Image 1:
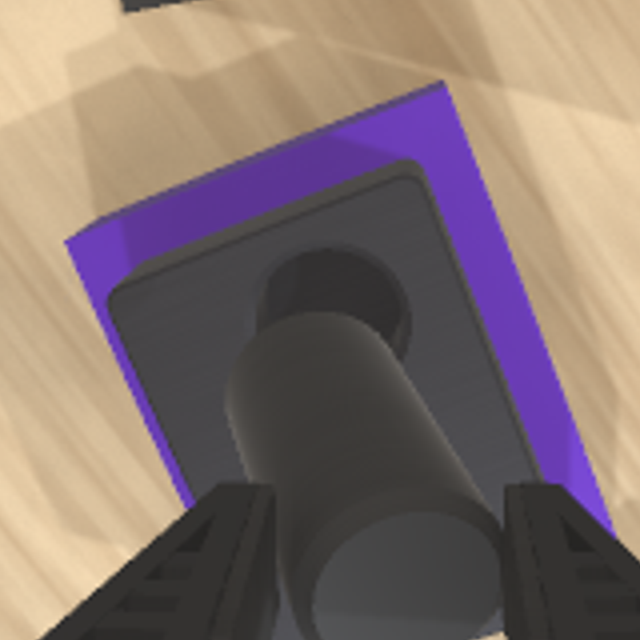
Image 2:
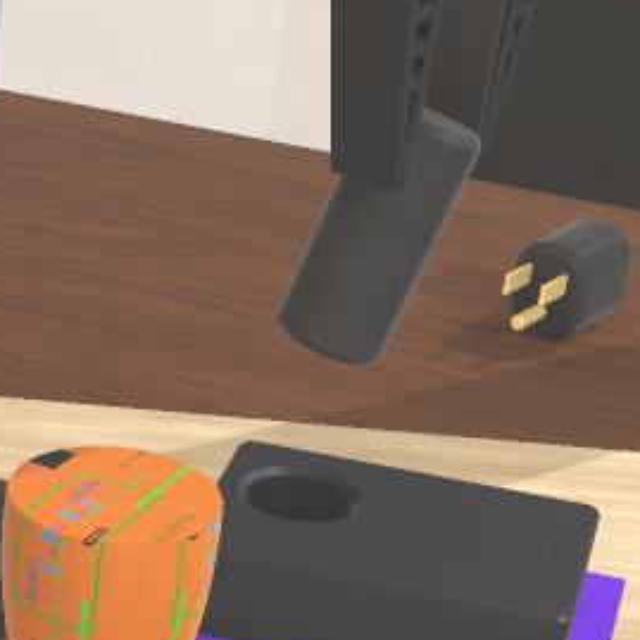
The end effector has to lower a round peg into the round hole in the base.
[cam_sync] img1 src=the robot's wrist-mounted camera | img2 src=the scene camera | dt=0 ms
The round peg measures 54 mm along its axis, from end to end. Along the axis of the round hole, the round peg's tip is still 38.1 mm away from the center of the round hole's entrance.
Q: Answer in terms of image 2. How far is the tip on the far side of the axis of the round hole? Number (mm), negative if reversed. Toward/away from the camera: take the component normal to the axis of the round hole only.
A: -0.1
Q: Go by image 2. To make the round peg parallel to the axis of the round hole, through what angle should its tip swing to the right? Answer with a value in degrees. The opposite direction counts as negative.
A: 16
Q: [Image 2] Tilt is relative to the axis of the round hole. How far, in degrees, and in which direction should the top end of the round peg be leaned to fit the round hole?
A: 16° to the left
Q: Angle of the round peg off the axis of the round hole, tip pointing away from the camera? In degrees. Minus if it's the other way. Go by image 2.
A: -10
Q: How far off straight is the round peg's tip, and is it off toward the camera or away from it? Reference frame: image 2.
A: 10°, toward the camera
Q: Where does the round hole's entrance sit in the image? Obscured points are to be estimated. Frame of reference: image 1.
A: x=328, y=323
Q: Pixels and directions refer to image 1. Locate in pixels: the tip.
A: x=310, y=387
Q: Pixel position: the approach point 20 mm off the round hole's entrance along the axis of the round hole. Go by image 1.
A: x=319, y=354
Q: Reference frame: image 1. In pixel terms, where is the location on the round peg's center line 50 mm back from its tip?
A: x=398, y=574
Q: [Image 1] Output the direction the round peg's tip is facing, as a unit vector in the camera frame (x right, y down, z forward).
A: [-0.27, -0.38, 0.88]
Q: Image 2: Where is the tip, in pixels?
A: x=324, y=344
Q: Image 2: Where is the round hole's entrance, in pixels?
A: x=299, y=493
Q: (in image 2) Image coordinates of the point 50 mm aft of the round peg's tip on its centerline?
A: x=422, y=135
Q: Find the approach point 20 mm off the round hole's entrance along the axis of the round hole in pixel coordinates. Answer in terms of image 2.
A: x=312, y=416
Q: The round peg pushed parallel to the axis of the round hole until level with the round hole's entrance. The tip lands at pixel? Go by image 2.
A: x=300, y=493
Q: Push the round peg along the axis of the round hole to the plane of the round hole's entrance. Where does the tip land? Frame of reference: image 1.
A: x=327, y=324
